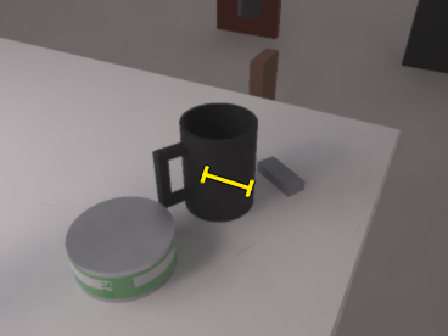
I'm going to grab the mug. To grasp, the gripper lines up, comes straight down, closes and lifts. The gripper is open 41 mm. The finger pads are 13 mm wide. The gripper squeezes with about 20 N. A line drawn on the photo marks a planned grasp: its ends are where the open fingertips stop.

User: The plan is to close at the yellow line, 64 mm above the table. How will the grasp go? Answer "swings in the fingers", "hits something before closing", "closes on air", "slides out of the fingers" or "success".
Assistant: closes on air
